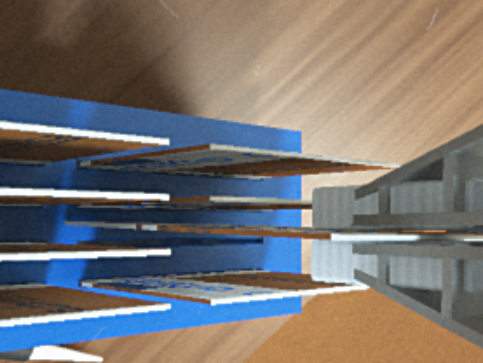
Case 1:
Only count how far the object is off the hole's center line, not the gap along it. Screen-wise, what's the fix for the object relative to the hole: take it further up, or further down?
Take it further down on the screen.
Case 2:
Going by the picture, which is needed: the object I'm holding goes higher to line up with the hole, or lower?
lower
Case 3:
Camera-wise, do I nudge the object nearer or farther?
farther
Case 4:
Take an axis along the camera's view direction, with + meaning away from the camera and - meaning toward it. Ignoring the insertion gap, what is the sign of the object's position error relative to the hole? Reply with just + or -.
-
